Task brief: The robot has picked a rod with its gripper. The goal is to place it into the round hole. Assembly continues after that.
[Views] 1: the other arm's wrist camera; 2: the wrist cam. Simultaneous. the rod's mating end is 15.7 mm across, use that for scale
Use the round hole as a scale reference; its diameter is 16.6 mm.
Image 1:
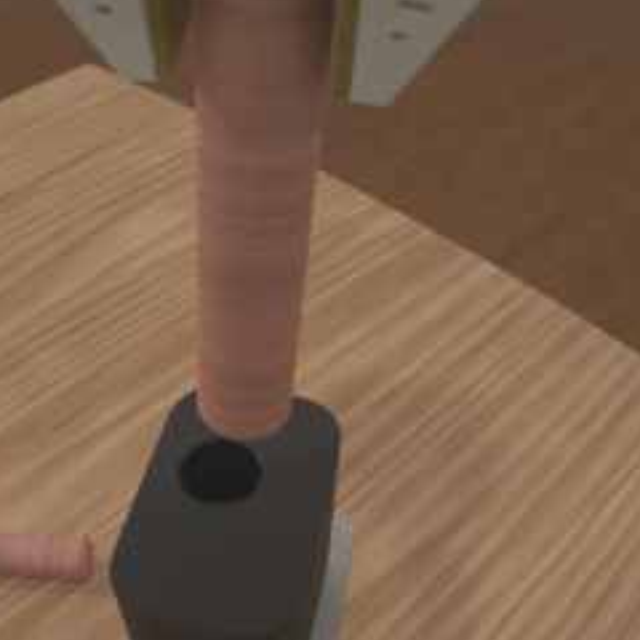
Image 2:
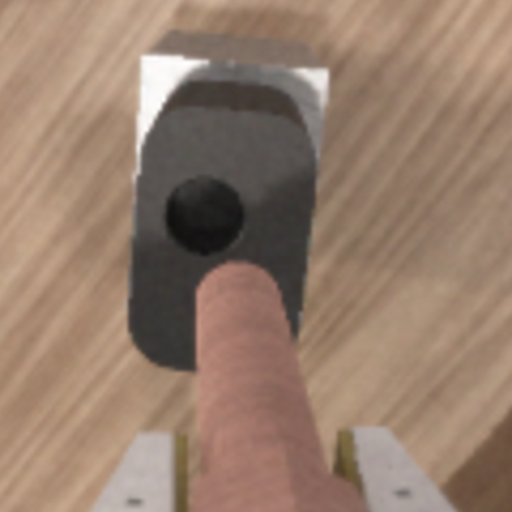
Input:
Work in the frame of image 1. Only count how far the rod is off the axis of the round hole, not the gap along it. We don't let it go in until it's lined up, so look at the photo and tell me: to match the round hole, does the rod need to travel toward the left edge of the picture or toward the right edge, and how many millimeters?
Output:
Toward the left edge, 5.1 mm

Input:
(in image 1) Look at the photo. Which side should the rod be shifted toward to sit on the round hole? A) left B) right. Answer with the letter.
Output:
A

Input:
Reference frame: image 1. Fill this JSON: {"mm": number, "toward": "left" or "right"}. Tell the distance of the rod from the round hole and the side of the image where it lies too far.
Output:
{"mm": 5.1, "toward": "right"}

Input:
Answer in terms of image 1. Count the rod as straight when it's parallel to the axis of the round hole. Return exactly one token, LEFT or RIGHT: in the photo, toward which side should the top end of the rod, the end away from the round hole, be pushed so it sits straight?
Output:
LEFT

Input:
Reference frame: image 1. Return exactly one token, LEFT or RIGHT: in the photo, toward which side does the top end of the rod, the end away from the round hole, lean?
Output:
RIGHT

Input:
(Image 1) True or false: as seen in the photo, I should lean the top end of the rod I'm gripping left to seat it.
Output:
True

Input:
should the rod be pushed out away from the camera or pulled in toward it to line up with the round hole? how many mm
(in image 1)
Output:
pushed out away from the camera, 9.7 mm

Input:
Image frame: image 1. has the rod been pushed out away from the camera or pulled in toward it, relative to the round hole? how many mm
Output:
pulled in toward the camera, 9.7 mm

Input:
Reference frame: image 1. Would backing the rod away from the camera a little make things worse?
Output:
No
